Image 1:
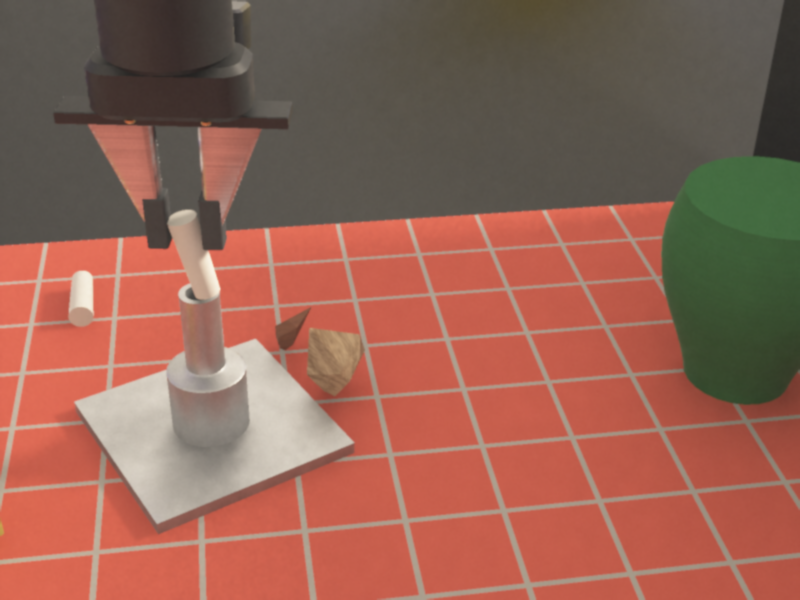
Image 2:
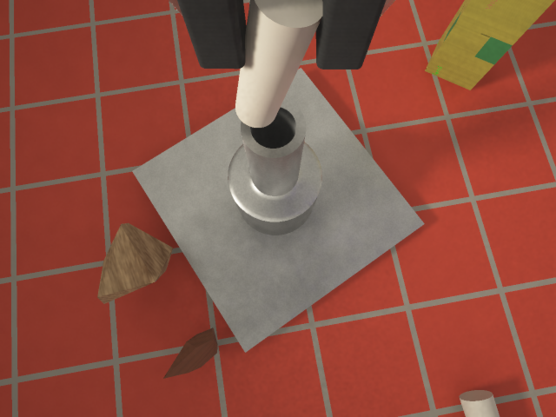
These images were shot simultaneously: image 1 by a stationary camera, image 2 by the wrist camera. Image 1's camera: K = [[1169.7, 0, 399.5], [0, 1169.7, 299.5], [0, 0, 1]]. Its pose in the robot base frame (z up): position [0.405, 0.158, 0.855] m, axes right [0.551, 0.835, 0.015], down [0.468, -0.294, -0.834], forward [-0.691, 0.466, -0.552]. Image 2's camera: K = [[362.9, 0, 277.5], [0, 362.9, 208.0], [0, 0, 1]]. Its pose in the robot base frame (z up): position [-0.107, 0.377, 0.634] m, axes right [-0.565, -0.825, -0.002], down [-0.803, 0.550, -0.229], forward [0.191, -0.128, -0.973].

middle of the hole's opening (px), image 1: (199, 292)
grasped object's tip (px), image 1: (207, 292)
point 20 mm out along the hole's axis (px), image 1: (195, 259)
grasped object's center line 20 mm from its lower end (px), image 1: (195, 259)
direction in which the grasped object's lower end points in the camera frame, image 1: [0.19, 0.81, 0.55]
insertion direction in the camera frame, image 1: [-0.01, 0.83, 0.55]
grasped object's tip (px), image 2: (256, 108)
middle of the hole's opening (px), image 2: (273, 127)
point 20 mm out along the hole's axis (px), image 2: (272, 92)
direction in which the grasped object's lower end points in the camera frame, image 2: [-0.21, 0.24, 0.95]
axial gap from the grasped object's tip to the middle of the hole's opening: 3.4 mm
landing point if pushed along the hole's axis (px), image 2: (256, 114)
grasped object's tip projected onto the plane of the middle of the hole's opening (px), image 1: (208, 297)

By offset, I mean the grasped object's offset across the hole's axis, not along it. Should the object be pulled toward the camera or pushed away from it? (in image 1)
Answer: pushed

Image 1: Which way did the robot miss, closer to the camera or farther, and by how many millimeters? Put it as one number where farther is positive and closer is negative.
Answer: -5.4 mm

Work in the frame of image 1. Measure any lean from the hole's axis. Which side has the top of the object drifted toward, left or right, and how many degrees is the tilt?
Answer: Left, 12°

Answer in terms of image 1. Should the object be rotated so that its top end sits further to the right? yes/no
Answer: yes
